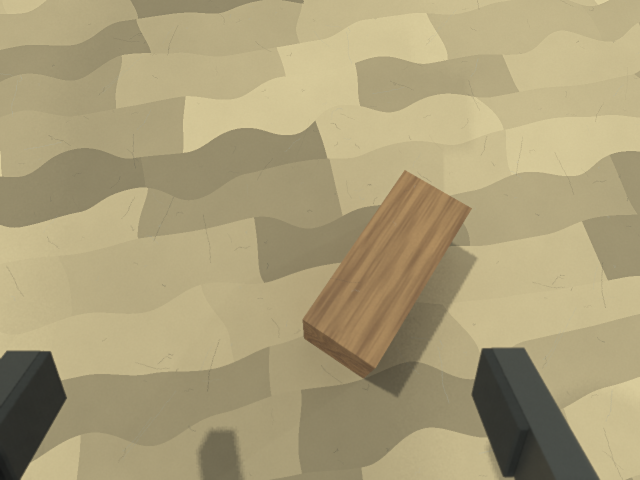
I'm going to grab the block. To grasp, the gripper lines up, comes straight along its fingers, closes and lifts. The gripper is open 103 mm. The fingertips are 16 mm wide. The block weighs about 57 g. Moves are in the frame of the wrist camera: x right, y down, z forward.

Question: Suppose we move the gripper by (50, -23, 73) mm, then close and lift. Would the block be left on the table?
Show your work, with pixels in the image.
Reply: Open fingertips: (285, 264) and (542, 264)
Their height above the table: 32 mm
Way in: clear.
The fingers overlap it by 24 mm from their tips.
Width at the pads: 41 mm
Once gripped, the pads press on it head-on.
Weight: about 57 g
Center of mass: (383, 276)
The pads can hold that.
Answer: No.

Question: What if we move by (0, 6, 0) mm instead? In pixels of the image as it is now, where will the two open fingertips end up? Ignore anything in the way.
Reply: (58, 398) and (474, 395)

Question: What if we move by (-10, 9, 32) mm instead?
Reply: (84, 373) and (411, 370)

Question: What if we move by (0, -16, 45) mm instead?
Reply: (132, 289) and (433, 288)
